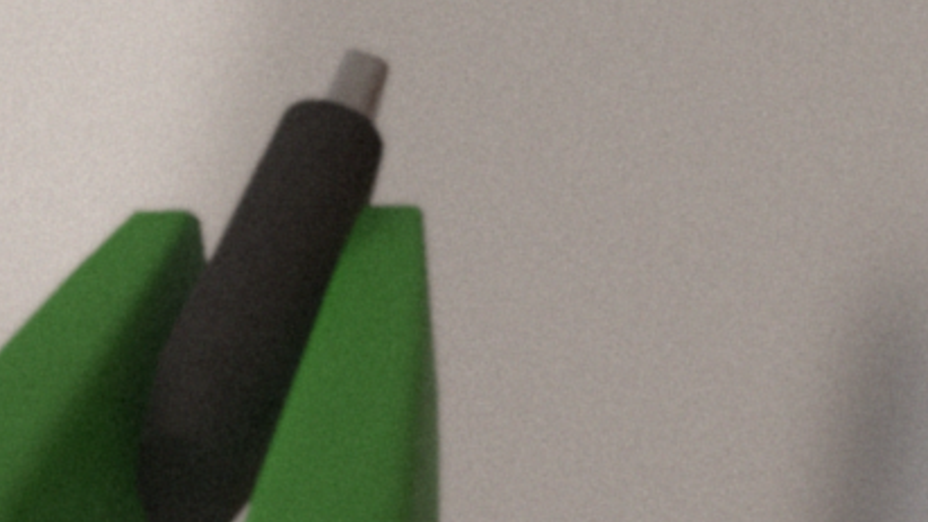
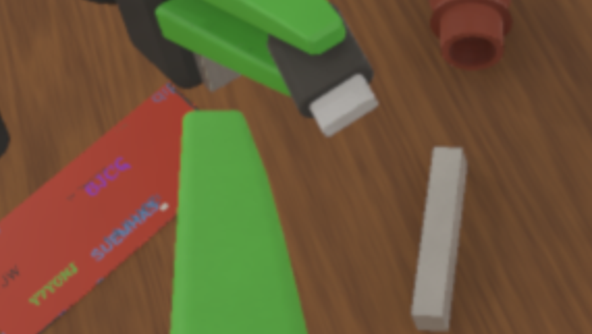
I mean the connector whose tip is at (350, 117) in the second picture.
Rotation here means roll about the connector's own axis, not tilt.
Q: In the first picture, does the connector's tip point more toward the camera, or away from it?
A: Away

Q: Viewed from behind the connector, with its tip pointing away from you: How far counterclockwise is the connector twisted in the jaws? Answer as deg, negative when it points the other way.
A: -16

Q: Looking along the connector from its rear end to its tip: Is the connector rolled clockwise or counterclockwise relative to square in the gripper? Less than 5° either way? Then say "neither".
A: Clockwise

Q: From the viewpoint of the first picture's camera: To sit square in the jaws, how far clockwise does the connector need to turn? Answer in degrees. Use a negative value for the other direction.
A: -16
